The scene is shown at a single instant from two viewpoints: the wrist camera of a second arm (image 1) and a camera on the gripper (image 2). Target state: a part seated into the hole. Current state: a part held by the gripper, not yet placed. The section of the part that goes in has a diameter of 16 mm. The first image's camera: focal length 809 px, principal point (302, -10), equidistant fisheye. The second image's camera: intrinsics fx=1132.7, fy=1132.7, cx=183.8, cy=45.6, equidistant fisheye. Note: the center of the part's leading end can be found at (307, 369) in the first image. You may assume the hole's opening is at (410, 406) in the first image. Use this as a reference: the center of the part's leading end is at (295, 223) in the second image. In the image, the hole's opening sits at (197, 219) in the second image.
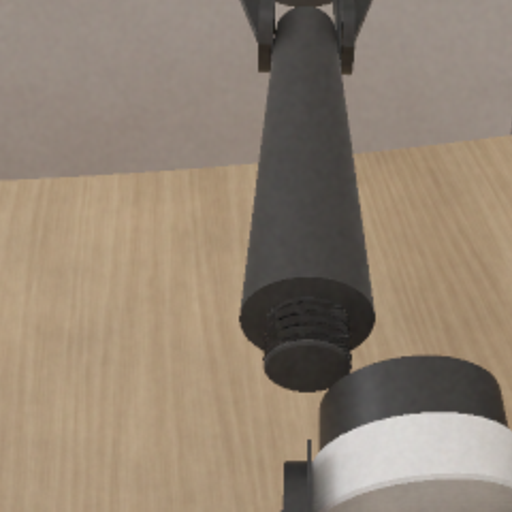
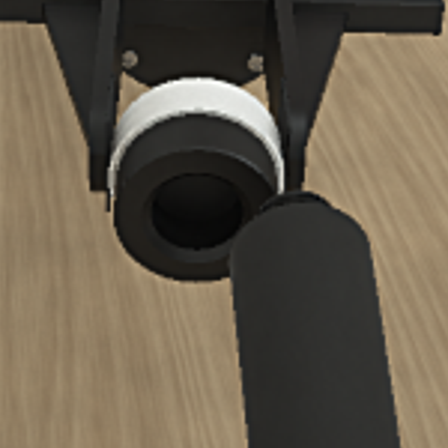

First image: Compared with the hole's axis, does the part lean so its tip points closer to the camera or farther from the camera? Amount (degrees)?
0.0 degrees

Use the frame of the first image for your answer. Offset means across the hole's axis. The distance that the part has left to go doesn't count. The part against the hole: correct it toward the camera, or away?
away

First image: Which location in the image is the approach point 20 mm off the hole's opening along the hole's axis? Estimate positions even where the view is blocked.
(400, 321)

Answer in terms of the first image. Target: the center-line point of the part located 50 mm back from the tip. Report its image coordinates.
(306, 186)

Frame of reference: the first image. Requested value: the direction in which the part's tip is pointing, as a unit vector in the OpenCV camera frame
[0.00, 0.46, -0.89]

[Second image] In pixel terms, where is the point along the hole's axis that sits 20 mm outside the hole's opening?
(197, 286)

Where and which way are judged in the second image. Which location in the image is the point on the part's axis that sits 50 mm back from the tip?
(320, 420)

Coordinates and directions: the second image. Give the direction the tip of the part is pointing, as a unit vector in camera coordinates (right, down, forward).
[0.00, -0.46, 0.89]

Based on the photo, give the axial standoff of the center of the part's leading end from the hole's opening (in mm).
6.0 mm

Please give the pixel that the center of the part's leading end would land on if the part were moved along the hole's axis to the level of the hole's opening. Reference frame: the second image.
(292, 204)

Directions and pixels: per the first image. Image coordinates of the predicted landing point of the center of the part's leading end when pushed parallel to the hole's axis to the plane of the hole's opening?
(307, 397)
